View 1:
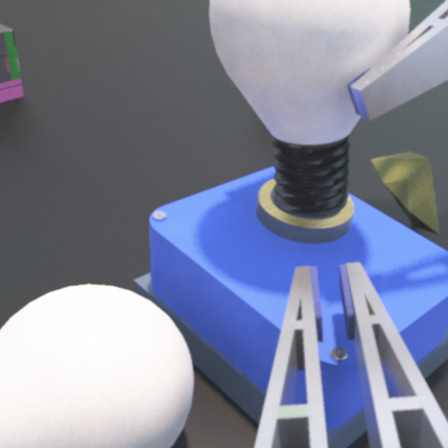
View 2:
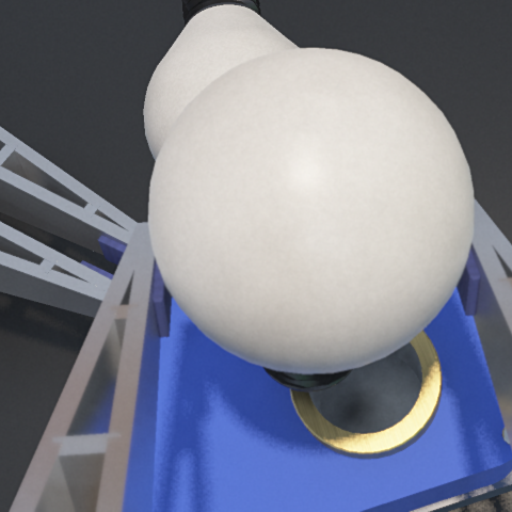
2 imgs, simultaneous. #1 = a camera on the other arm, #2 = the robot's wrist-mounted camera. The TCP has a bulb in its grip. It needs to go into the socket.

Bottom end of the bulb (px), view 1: (311, 201)
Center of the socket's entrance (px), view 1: (306, 199)
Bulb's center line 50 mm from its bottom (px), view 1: (309, 51)
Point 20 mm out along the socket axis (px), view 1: (315, 150)
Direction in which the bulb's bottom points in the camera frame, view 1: [0.02, 0.83, 0.56]
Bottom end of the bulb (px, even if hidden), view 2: (308, 342)
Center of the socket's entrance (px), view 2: (364, 375)
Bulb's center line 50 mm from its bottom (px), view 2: (309, 237)
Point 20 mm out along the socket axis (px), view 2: (356, 352)
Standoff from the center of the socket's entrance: 7.7 mm
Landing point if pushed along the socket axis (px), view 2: (312, 351)
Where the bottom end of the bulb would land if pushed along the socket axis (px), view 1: (308, 220)
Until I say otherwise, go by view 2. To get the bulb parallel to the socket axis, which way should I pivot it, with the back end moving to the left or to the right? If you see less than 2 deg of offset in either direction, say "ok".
Left
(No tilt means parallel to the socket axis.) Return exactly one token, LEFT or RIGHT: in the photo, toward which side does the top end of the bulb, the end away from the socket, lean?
RIGHT
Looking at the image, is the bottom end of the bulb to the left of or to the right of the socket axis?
Left
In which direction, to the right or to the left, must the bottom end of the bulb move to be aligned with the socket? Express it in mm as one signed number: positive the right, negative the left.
9.4
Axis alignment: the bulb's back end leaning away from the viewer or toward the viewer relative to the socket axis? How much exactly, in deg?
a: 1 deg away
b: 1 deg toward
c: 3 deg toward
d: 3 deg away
d
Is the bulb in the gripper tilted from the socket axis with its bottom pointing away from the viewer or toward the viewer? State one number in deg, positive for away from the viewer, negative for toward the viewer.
-3
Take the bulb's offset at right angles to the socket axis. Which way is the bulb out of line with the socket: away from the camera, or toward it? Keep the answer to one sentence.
It is out of line away from the camera.
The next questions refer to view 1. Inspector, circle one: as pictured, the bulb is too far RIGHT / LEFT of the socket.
Right
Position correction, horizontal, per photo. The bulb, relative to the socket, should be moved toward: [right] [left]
Left
